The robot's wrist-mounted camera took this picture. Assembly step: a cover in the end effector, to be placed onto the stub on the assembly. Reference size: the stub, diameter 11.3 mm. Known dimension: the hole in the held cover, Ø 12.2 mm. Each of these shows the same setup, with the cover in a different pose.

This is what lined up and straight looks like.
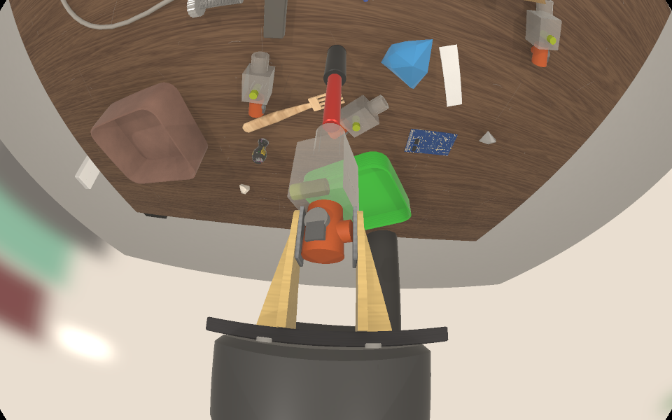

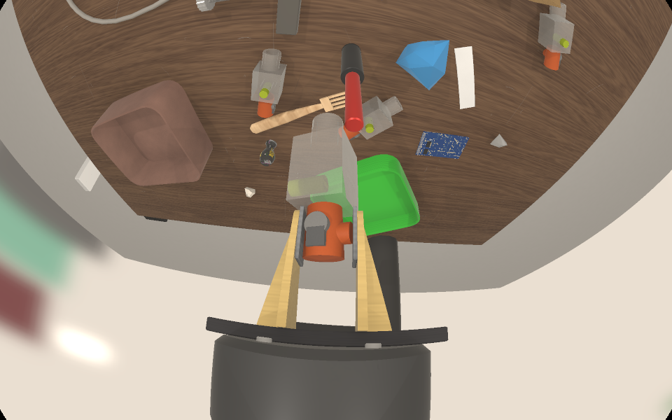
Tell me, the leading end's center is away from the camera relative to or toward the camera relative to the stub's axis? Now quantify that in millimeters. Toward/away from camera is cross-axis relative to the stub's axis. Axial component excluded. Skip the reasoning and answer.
toward, 2.9 mm

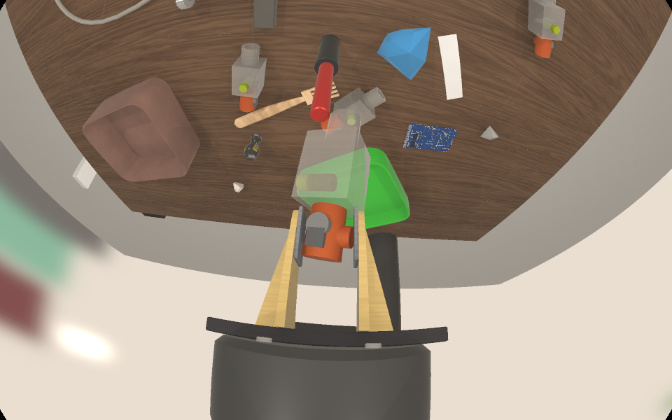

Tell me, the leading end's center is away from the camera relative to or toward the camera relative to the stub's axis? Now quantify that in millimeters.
toward, 1.6 mm

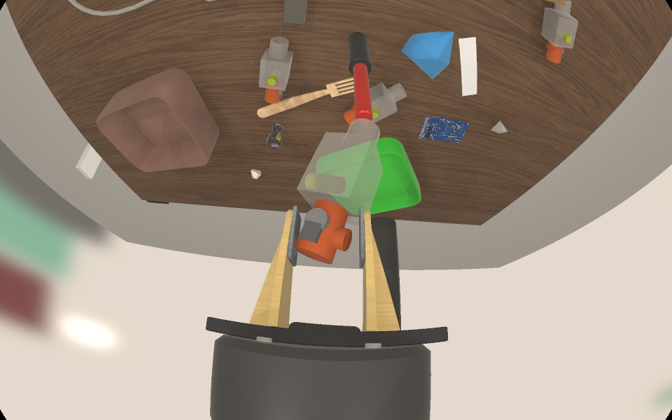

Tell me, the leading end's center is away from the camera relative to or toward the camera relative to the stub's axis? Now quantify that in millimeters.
toward, 5.2 mm

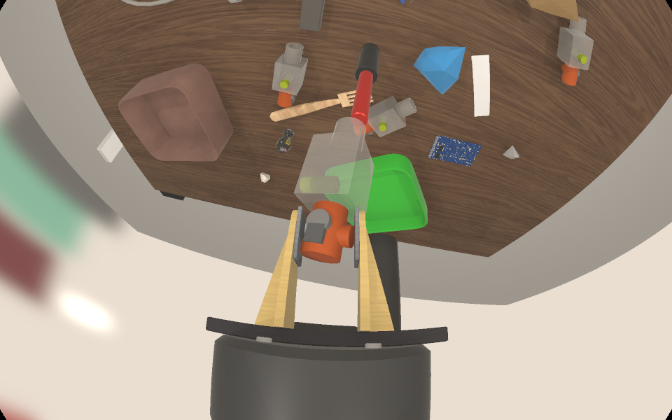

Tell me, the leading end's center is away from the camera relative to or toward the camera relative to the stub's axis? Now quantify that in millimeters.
toward, 3.6 mm

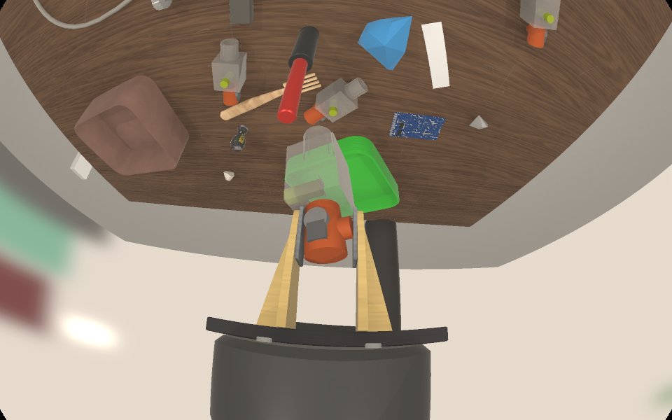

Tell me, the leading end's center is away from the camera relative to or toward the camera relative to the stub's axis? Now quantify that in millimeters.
away, 10.7 mm

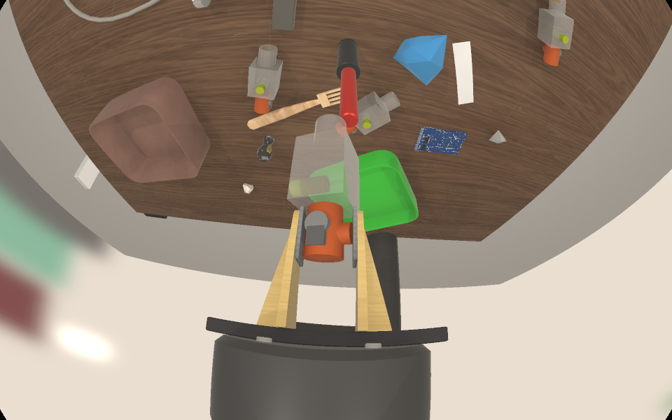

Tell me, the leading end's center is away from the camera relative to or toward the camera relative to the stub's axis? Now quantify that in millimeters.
away, 1.0 mm

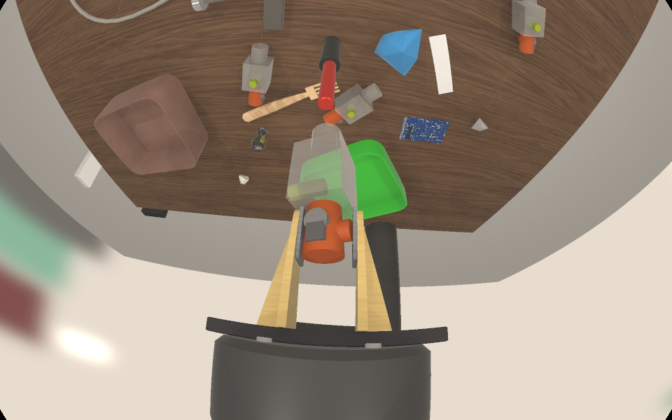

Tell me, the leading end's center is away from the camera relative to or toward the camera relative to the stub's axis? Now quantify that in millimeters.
away, 2.7 mm
